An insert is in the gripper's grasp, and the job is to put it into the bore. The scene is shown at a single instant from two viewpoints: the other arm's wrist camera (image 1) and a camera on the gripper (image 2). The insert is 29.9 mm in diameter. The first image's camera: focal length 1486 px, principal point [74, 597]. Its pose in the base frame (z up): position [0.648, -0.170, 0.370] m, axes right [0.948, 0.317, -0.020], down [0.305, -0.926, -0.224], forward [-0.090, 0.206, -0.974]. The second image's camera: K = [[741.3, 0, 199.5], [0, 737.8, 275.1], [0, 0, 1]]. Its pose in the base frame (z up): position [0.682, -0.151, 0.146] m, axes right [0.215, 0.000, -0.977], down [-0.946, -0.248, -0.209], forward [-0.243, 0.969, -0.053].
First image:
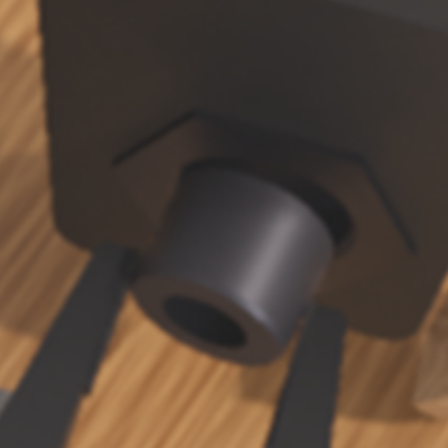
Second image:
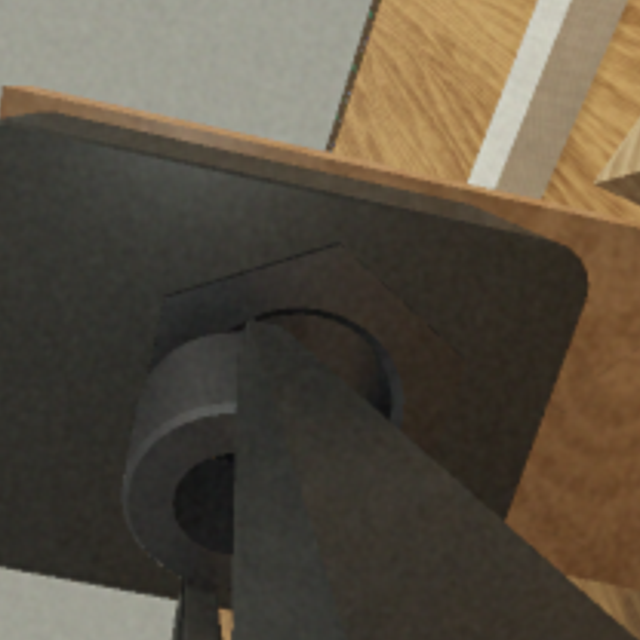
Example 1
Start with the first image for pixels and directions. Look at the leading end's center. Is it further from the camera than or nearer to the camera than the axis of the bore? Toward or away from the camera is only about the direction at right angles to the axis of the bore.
Nearer

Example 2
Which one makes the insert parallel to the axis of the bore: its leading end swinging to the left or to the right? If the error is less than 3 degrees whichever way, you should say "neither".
Left

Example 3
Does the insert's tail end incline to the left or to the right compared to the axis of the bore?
Left

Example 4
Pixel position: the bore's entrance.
[260, 213]

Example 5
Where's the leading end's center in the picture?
[254, 222]

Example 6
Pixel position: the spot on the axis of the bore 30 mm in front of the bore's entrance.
[212, 359]

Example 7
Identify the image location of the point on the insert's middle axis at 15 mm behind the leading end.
[218, 294]

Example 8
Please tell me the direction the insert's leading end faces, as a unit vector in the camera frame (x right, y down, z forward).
[0.43, -0.88, 0.19]

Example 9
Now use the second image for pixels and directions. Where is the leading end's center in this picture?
[232, 418]

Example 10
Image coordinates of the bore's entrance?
[295, 411]

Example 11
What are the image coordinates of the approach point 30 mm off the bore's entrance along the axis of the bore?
[324, 510]

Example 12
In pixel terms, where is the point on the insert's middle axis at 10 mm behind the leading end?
[233, 456]

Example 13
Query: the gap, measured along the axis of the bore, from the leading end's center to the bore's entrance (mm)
7.8

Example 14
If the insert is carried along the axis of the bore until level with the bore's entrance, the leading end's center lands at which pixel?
[230, 398]

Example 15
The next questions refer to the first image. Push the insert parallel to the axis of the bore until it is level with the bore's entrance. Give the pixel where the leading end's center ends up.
[266, 183]

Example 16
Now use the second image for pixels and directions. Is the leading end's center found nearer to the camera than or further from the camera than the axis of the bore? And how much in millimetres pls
4.5 mm nearer
